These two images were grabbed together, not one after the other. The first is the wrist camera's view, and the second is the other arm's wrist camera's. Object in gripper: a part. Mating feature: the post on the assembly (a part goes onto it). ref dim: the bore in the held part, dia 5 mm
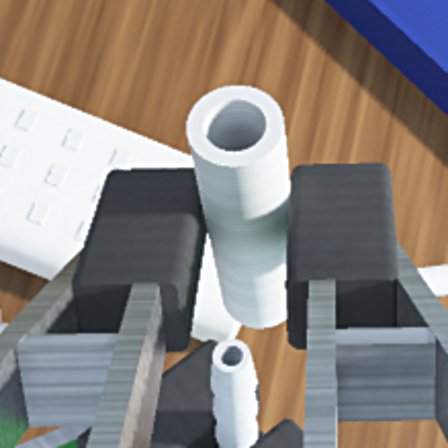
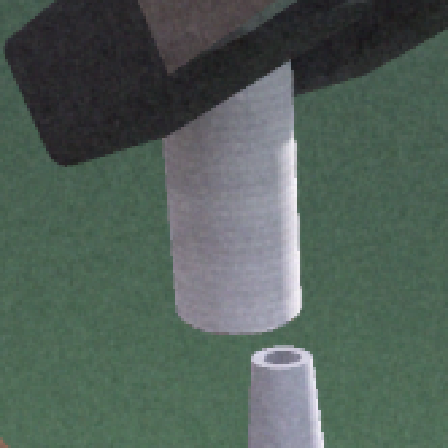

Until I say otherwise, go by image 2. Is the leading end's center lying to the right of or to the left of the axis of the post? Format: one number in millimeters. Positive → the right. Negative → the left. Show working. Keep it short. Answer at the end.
Leading end at (239, 311), post at (281, 357)
Gap along the axis ≈ 0.6 mm
Pushed straight on, it lands at (239, 321)
Its miss has a component of 40.1 px to the left
Scale that way ≈ 16.55 px/mm
Offset = 40.1 / 16.55 = 2.4 mm
Answer: -2.4
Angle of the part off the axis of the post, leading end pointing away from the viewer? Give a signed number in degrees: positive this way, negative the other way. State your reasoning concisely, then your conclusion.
Leading end at (239, 311)
10 mm back along its center line: (229, 151)
If it were straight, that would be at (229, 147)
The difference has a component of 3.3 px toward the viewer
At about 4.21 px/mm, that's 3.3 / 4.21 = 0.8 mm
Its tail end leans asin(0.8 / 10) = 5° that way, so its leading end points away from the viewer
Answer: 5
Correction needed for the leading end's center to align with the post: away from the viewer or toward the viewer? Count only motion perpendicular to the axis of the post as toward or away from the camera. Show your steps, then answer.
Image 2: leading end at (239, 311), post at (281, 357)
Image 1: leading end at (260, 294), post at (231, 355)
Let g be the gap along the axis, d the offset away from image 2's camera, and s the offset to the right in image 2
s ≈ -2.4 mm
In image 2 it looks 2.9 mm out along the axis: 0.94 g + 0.35 d = 2.9
In image 1 it looks 3.2 mm across the axis (right is positive): 0.74 d + 0.68 s = 3.2
Solving: g = 0.7 mm, d = 6.5 mm
Answer: toward
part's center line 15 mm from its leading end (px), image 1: (249, 218)
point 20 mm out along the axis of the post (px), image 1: (224, 245)
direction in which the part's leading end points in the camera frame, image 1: [0.03, 0.49, 0.87]
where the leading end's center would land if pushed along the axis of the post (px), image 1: (260, 297)
